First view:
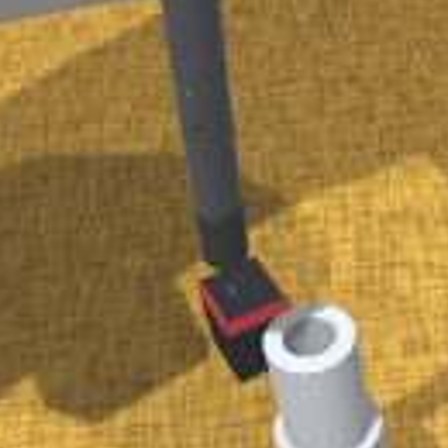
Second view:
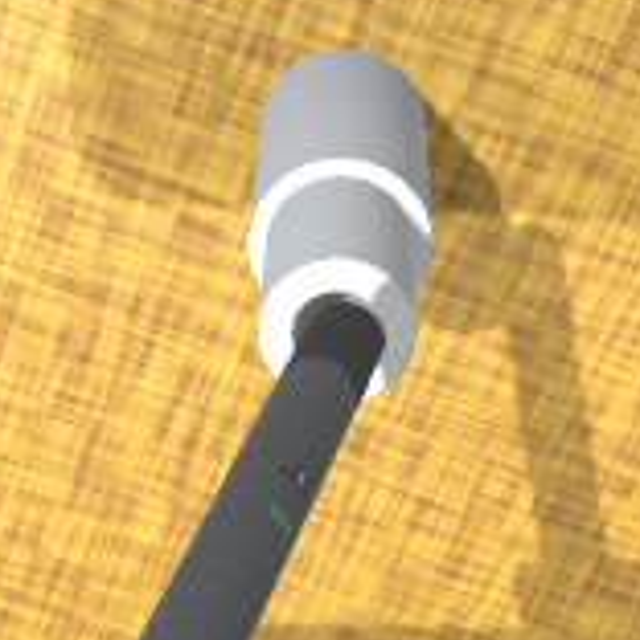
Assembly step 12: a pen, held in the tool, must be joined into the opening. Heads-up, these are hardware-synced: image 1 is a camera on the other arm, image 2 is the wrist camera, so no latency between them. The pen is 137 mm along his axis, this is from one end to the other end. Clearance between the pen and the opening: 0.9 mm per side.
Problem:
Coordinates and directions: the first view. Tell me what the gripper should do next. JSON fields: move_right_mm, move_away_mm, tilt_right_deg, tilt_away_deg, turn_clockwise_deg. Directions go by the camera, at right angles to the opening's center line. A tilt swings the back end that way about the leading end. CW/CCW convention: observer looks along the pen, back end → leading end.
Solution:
{"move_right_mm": 10.4, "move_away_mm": 1.4, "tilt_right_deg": -3, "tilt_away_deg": 11, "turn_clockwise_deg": 0}

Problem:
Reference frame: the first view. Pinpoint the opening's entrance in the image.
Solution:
(309,335)

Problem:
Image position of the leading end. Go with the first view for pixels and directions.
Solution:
(226,255)

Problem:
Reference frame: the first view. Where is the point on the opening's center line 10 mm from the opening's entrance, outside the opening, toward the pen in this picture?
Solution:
(301,294)

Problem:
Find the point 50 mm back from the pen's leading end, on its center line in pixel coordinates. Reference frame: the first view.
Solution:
(192,15)

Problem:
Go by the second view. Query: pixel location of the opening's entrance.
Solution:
(337,334)

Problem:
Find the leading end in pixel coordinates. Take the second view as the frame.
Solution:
(347,334)

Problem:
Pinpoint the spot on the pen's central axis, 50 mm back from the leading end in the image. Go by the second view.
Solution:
(210,609)

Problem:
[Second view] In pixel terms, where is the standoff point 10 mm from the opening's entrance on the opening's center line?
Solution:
(336,376)

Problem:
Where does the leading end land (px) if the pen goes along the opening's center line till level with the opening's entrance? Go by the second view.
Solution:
(349,239)

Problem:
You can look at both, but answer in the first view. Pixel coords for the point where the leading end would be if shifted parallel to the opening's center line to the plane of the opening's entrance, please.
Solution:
(251,355)
